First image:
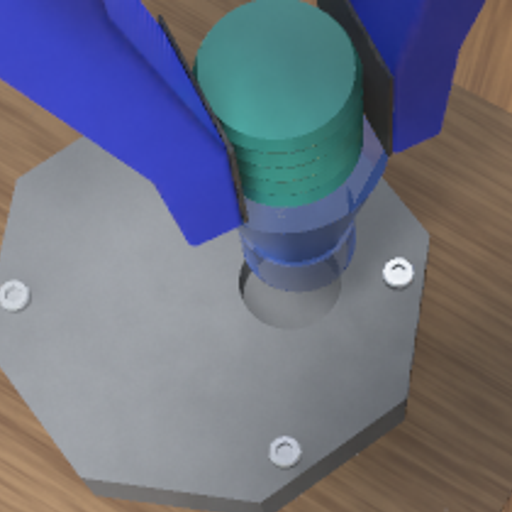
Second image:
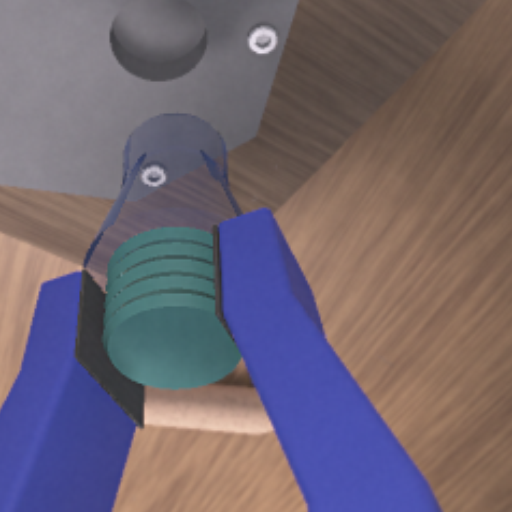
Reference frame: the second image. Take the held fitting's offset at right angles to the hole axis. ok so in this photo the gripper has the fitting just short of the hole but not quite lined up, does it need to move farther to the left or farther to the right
farther to the left
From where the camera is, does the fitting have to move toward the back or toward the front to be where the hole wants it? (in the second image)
front
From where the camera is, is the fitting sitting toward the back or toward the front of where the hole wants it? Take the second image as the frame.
back
